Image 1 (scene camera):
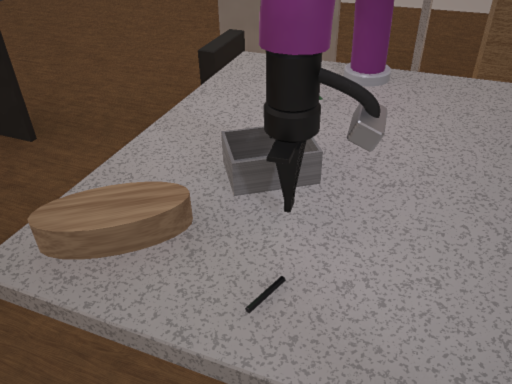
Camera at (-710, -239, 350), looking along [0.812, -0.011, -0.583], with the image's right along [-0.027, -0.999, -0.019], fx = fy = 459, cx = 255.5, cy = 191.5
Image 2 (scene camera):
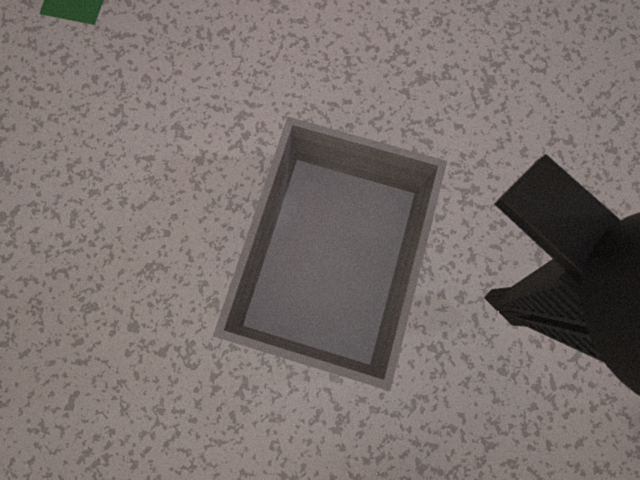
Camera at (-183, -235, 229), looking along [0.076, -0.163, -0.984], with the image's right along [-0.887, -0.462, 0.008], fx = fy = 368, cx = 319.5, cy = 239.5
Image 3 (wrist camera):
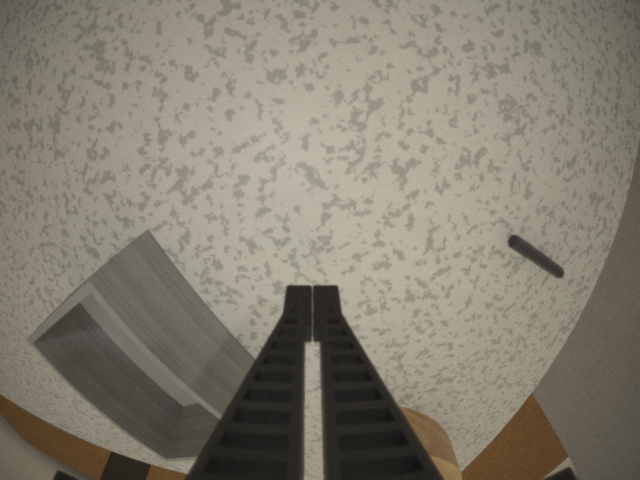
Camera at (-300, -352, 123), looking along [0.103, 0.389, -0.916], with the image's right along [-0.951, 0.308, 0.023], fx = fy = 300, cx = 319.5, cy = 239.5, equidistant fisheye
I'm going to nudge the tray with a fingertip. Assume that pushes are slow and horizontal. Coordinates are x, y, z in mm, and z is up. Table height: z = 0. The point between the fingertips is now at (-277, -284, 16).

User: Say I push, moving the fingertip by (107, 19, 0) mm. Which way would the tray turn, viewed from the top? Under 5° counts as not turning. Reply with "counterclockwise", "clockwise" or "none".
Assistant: none

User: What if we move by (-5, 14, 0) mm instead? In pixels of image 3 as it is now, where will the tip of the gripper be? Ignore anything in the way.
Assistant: (332, 314)

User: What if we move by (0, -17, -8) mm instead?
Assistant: (299, 250)

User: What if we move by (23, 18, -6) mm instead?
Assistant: (279, 327)
